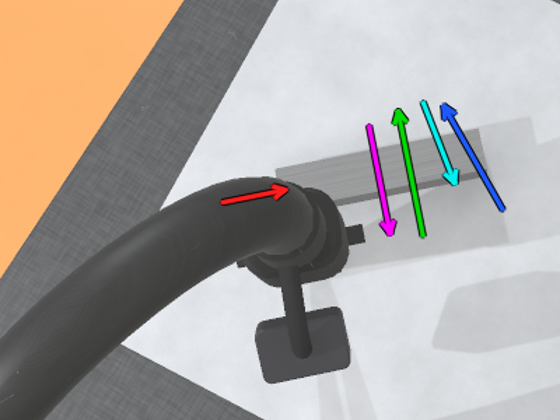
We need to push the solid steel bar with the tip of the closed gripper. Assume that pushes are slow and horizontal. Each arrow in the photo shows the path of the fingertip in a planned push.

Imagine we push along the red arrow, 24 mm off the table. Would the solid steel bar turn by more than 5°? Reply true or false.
false
